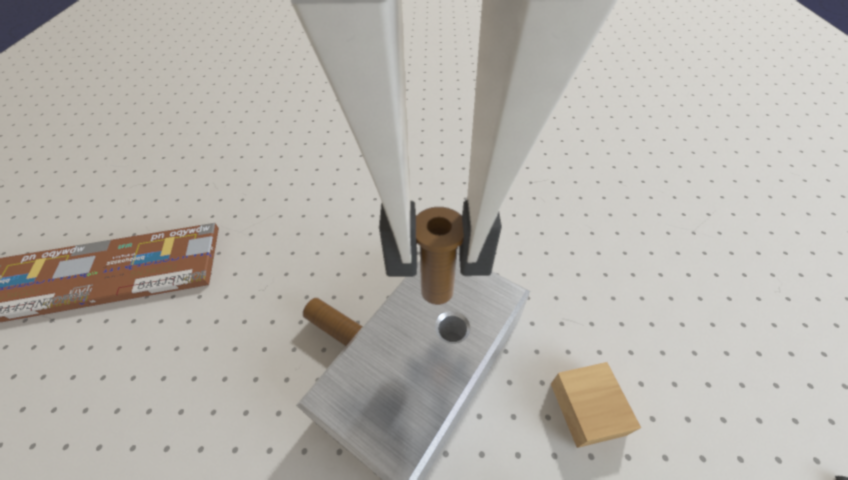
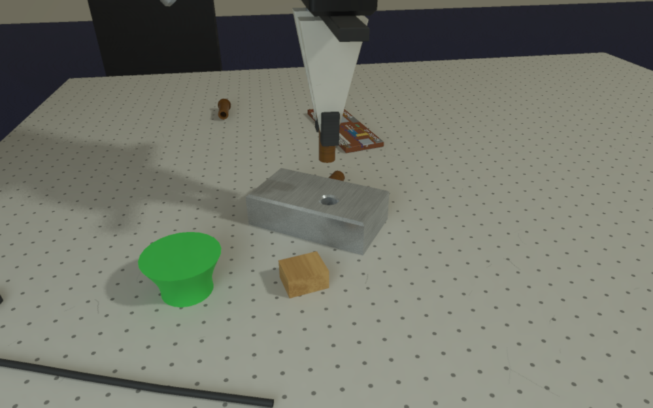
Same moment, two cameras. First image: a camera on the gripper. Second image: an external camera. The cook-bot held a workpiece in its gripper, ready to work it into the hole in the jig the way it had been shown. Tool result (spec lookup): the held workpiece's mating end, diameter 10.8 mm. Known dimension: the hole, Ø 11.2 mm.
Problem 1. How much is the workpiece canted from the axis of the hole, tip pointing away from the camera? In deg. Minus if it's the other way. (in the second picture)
0.9

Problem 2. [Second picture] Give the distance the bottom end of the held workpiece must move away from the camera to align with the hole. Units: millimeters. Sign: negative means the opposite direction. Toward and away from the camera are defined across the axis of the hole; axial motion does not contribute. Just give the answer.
-5.8

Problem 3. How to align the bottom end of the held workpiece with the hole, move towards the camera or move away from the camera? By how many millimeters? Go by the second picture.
5.8 mm towards

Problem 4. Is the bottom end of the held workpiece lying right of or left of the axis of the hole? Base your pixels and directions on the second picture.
Left
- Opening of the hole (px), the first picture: (452, 327)
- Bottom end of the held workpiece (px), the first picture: (437, 290)
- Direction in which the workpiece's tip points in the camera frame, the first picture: [0.01, 0.63, 0.78]
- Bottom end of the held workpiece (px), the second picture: (326, 159)
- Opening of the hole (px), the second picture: (328, 199)
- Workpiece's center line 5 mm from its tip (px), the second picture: (327, 152)
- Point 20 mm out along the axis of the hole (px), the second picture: (328, 173)
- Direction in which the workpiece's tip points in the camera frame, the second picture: [-0.02, 0.85, 0.53]
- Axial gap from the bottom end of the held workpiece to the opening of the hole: 27.2 mm
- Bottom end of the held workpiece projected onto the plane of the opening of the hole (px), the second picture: (327, 195)
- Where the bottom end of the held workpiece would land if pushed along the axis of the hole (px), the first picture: (437, 327)
